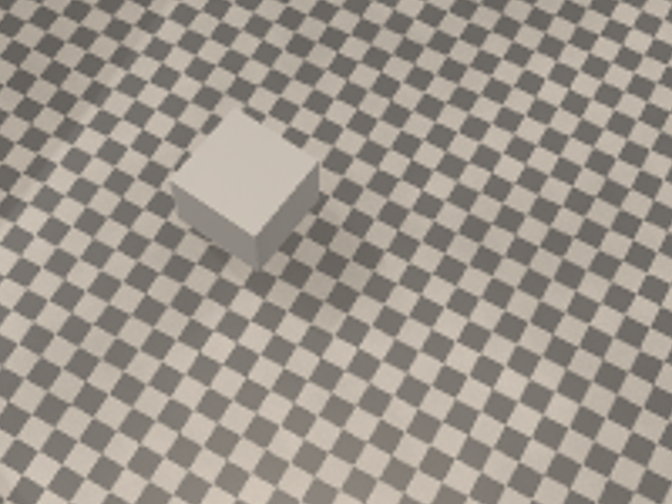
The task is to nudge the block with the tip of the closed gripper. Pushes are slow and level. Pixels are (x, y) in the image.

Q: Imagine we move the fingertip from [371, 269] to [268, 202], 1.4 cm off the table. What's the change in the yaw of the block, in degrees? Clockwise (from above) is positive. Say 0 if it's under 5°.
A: 0
